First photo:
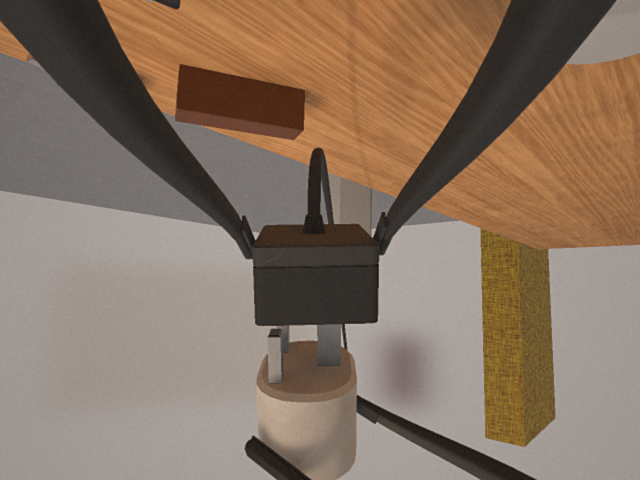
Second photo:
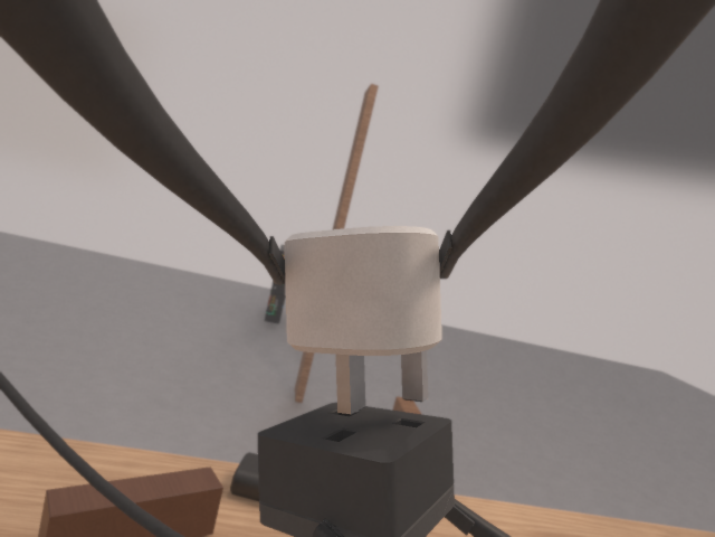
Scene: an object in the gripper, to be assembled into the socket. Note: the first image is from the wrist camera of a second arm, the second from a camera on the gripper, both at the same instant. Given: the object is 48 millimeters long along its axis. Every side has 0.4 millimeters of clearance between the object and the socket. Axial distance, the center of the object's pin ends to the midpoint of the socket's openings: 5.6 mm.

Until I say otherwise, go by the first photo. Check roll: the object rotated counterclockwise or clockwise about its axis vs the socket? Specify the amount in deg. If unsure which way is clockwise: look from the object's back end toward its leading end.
counterclockwise, 4°

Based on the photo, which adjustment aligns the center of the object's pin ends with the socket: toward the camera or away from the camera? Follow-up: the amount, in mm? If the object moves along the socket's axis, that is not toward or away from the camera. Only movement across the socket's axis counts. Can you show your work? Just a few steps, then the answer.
The first photo: leading end at (307,319), socket at (314,301)
The second photo: leading end at (365,404), socket at (356,426)
Let g be the gap along the axis, d the offset away from the first photo's camera, and s the offset to the right in the first photo
s ≈ -2.7 mm
In the first photo it looks 5.8 mm out along the axis: 0.95 g - 0.32 d = 5.8
In the second photo it looks 2.7 mm across the axis (right is positive): -0.84 d - 0.54 s = 2.7
Solving: g = 5.6 mm, d = -1.5 mm
So: away, 1.5 mm

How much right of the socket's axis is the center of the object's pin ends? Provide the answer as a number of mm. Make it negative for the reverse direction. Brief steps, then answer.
Leading end at (307,319), socket at (314,301)
Gap along the axis ≈ 5.6 mm
Pushed straight in, it lands at (306,303)
Its miss has a component of 7.8 px left
Scale that way ≈ 2.94 px/mm
Offset = 7.8 / 2.94 = 2.7 mm
So: -2.7

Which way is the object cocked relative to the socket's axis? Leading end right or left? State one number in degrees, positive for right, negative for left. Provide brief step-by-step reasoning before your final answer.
Leading end at (307,319)
30 mm back along its center line: (308,400)
If it were straight, that would be at (308,400)
The difference has a component of 0.0 px left
At about 2.83 px/mm, that's 0.0 / 2.83 = 0.0 mm
Its back end leans asin(0.0 / 30) = 0° that way
So: 0
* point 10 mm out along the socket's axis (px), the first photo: (314,329)
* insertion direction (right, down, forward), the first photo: [-0.01, -0.98, -0.18]
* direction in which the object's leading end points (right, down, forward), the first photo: [-0.01, -0.98, -0.18]
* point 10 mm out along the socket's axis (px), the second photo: (355,390)
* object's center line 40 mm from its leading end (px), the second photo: (360,260)
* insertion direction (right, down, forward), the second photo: [0.03, 1.00, -0.02]
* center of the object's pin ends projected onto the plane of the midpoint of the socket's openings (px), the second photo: (366,424)
